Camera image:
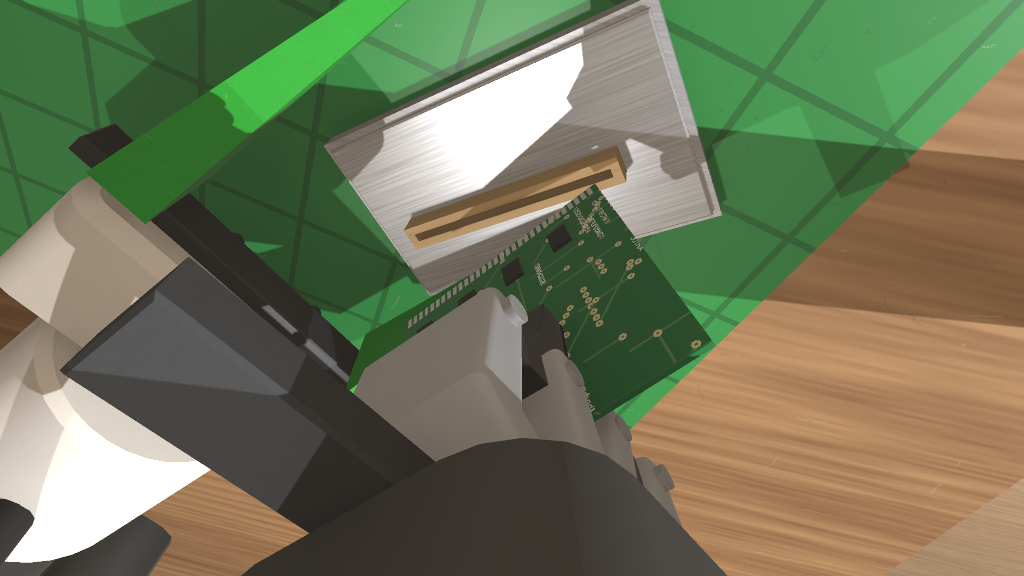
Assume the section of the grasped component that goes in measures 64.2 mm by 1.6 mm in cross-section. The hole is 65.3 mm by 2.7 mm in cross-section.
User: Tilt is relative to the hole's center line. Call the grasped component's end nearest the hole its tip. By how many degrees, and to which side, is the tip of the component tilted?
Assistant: 14° to the left
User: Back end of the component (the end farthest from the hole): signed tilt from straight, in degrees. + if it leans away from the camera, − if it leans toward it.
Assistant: -15°
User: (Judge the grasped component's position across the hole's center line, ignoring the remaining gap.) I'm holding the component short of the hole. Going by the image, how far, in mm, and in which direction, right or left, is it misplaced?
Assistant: 2.3 mm, right
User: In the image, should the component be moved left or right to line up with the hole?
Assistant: Left
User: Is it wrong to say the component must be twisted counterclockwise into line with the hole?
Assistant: Yes
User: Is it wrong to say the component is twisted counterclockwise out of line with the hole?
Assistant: No
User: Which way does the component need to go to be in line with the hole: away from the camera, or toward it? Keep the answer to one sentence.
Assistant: It needs to go toward the camera.
